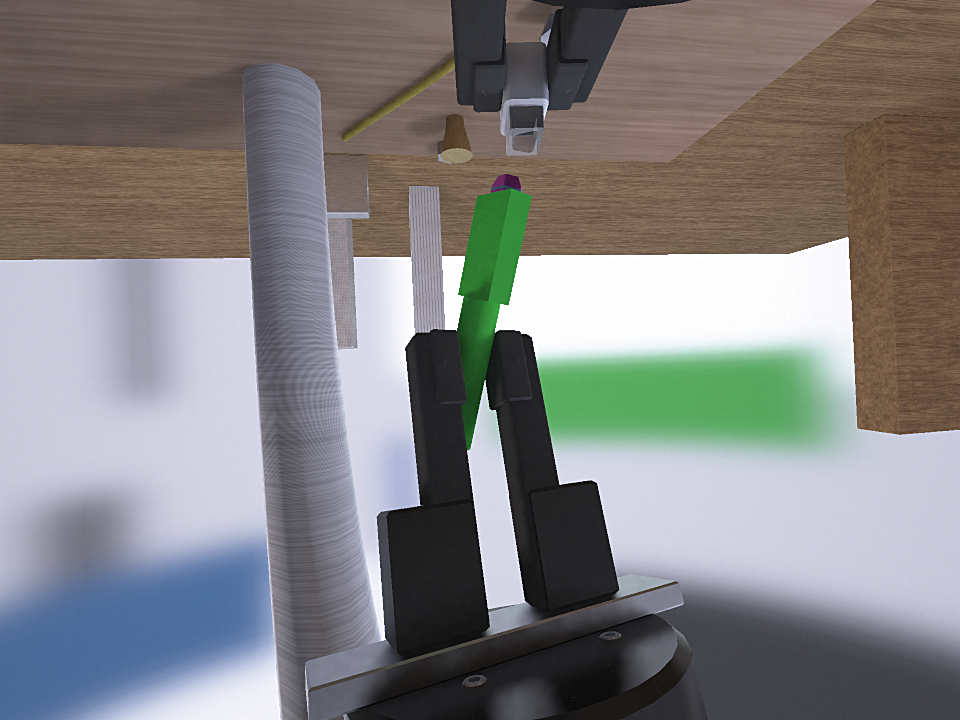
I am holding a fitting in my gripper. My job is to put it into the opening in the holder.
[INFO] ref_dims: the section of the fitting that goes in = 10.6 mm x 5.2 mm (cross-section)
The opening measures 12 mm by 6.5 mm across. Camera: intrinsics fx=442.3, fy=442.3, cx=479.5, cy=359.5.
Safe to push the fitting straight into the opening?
Not yet. Swing the fitting's rear end 15 degrees to the right and 9 degrees nearer to the camera, pivoting on its leading end. Turn it 29 degrees anticlockwise, as seen from its rear end. Shift the fitting 5.3 mm to the right and 3.0 mm further from the camera. Then push it straight in.
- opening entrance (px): (524, 142)
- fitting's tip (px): (507, 176)
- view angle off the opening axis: 62 degrees
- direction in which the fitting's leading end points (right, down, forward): [0.20, -0.97, -0.13]
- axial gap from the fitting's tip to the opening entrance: 11.1 mm
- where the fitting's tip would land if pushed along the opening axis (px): (505, 138)
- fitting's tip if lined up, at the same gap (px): (525, 179)
